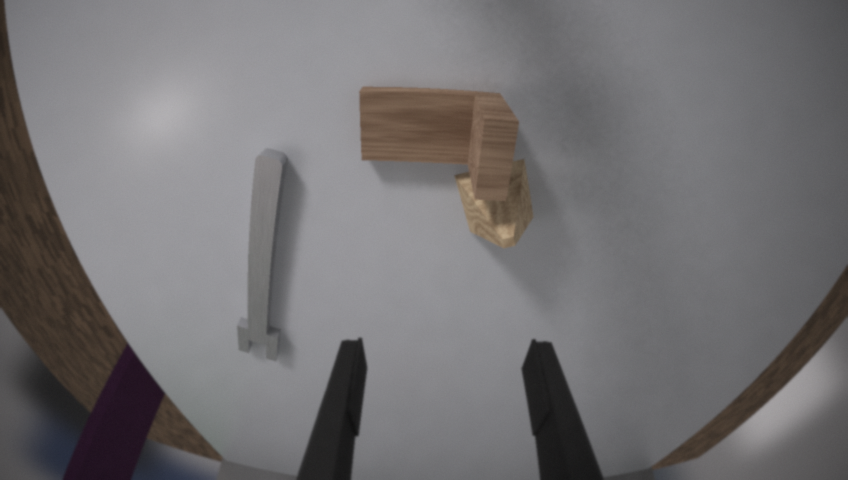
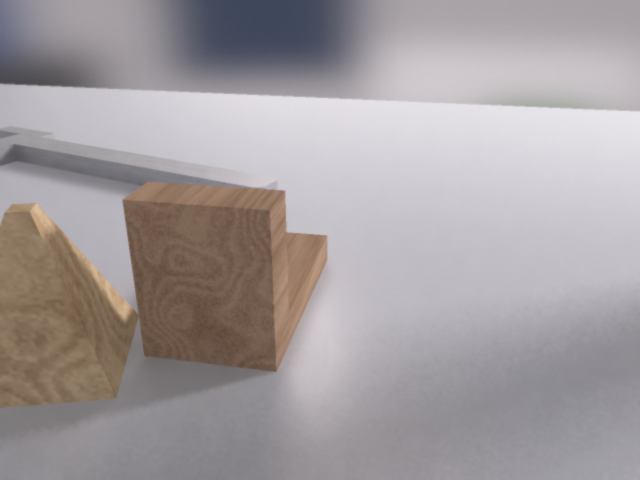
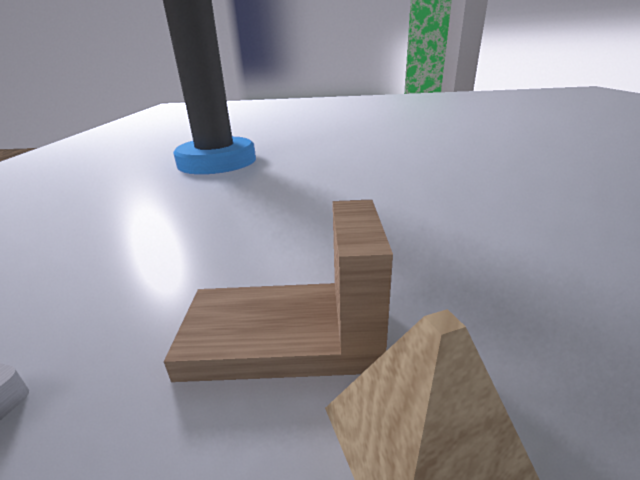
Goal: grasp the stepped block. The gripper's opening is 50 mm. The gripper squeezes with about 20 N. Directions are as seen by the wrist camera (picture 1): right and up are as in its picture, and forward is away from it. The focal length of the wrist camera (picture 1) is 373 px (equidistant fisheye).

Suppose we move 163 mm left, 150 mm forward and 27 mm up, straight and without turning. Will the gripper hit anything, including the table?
No

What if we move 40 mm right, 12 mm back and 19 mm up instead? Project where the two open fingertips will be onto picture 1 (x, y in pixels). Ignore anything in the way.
(504, 297) and (657, 293)

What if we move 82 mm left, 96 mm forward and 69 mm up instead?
(256, 183) and (335, 181)

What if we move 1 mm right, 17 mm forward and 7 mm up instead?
(376, 320) and (517, 321)

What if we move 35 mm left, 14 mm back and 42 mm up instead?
(236, 214) and (411, 215)
